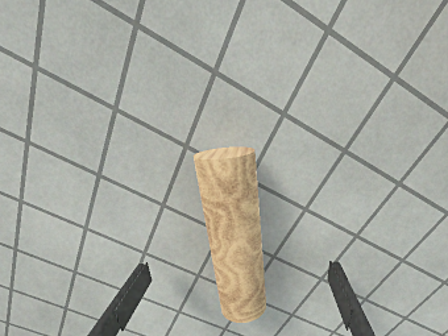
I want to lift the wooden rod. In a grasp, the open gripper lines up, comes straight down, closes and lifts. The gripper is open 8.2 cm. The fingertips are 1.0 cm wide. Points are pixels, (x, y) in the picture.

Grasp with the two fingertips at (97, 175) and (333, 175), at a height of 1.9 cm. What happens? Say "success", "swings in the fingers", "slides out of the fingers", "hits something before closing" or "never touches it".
slides out of the fingers
